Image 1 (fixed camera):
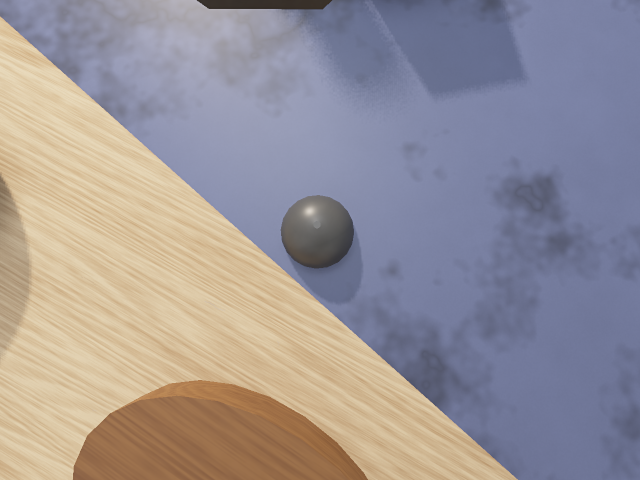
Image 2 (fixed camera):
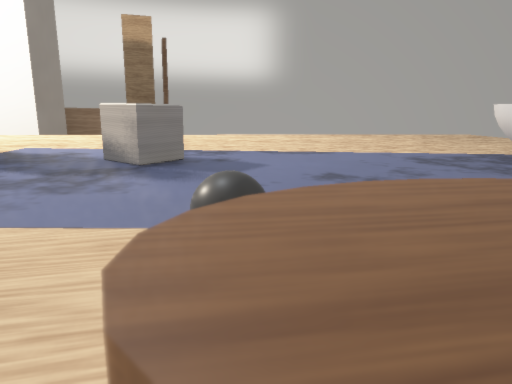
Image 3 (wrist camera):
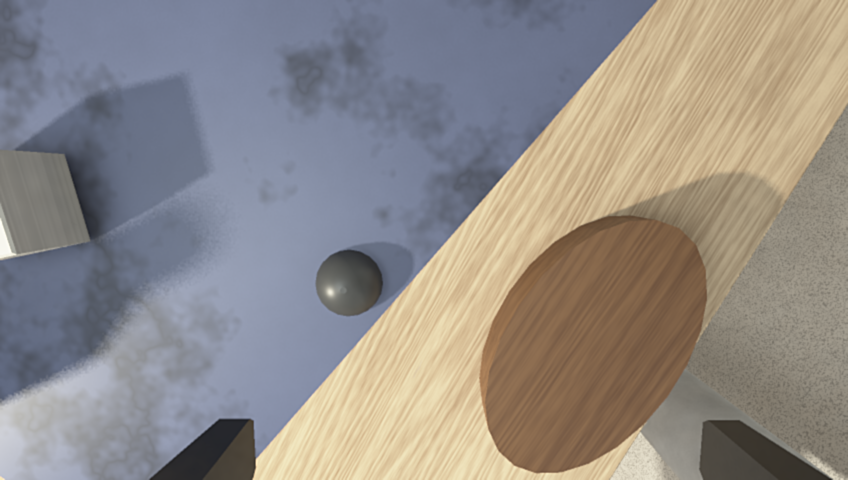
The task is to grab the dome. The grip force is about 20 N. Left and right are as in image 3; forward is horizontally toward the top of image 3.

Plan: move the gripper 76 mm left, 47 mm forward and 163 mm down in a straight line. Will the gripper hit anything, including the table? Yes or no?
Yes
